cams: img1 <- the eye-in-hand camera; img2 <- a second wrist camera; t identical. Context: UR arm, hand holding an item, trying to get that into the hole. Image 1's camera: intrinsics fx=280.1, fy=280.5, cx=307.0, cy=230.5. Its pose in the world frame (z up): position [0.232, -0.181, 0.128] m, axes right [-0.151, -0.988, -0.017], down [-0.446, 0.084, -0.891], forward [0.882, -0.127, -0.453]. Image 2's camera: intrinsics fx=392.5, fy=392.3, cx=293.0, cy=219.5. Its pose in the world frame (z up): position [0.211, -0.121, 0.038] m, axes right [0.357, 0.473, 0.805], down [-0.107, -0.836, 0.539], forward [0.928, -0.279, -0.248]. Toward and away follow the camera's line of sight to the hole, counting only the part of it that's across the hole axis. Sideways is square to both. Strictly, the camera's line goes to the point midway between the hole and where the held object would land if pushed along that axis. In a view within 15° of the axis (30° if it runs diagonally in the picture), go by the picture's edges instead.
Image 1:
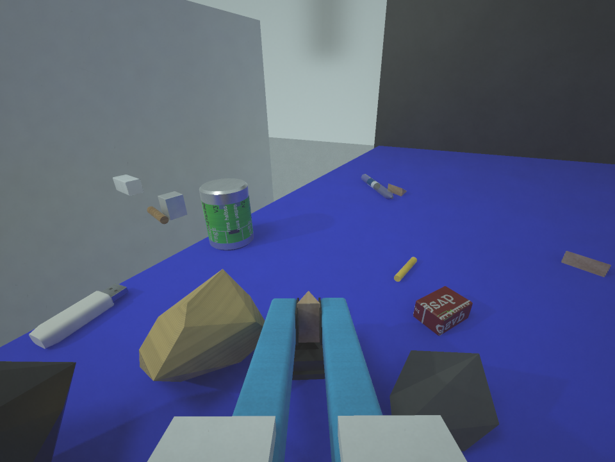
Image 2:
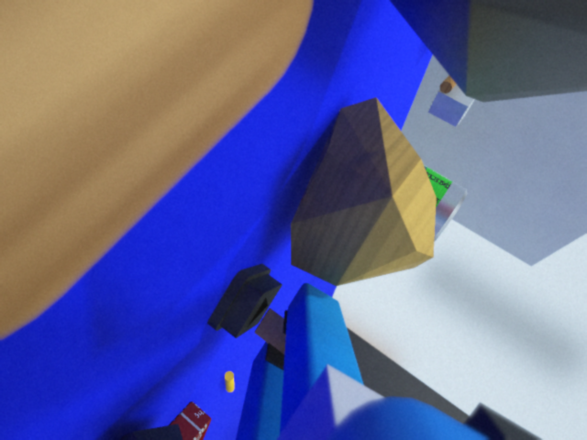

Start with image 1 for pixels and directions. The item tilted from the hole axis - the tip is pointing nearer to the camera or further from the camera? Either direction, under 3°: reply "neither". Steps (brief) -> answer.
If it were straight, the item would be seen about 42° from end-on
It's seen about 42° from end-on
Its rear end leans 42 - 42 = 0°
Answer: neither
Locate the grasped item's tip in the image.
(309,337)
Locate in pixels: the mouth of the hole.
(305,343)
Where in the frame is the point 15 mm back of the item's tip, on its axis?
(308,316)
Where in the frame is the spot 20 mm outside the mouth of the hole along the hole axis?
(304,314)
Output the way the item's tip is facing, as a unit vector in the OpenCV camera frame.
[0.02, 0.89, 0.45]
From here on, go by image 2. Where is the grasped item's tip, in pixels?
(264,317)
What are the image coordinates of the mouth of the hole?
(260,310)
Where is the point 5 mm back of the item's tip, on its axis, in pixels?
(275,326)
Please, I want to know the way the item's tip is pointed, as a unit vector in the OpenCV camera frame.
[-0.81, -0.54, 0.25]
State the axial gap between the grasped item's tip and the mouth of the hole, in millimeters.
2.6 mm
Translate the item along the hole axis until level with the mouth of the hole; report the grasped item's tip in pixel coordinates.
(259,313)
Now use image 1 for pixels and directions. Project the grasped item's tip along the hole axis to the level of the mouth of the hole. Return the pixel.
(309,341)
